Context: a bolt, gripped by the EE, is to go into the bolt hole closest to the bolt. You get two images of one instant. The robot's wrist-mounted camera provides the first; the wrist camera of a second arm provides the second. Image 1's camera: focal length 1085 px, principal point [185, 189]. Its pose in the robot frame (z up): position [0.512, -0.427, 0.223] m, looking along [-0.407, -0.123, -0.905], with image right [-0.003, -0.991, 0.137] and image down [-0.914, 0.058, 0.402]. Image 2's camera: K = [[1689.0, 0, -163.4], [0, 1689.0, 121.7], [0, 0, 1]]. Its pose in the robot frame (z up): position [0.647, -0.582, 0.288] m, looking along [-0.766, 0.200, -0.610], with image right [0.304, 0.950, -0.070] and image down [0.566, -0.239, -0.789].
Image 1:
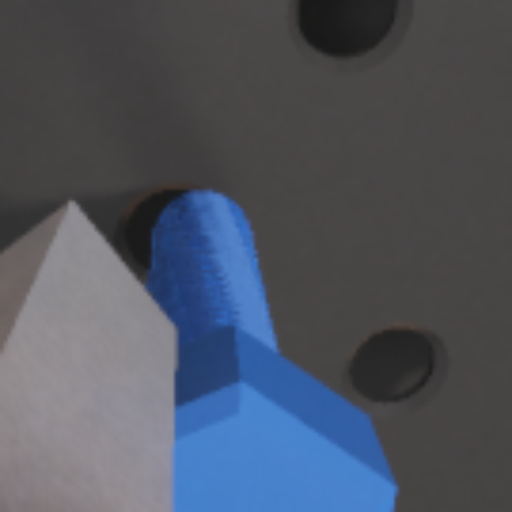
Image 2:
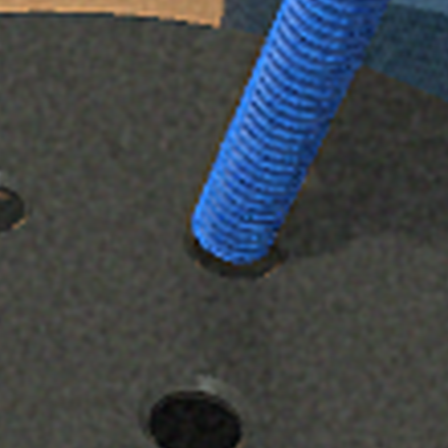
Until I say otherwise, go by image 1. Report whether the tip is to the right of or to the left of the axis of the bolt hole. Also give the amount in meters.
right, 0.0043 m
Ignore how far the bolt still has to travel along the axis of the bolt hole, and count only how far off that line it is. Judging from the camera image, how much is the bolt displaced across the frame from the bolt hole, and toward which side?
4.3 mm toward the right
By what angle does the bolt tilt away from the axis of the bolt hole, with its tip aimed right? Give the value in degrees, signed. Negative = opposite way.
+4
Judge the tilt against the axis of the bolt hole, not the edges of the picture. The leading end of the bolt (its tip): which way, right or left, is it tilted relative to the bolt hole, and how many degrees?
Right, 4°
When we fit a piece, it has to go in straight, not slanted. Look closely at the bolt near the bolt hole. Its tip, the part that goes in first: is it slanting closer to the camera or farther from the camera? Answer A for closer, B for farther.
B
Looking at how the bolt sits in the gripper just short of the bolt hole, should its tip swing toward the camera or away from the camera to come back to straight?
Its tip should swing 13° toward the camera.
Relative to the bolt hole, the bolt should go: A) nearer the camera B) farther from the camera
B
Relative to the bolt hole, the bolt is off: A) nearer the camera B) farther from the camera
A
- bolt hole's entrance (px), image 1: [174, 238]
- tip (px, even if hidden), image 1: [201, 236]
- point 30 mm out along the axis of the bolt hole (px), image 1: [201, 331]
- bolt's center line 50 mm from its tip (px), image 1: [208, 346]
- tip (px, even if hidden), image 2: [231, 232]
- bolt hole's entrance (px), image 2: [236, 243]
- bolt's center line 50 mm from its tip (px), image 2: [315, 45]
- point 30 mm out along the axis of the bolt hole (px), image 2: [248, 122]
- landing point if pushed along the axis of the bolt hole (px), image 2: [228, 259]
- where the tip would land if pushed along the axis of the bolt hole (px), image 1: [195, 218]
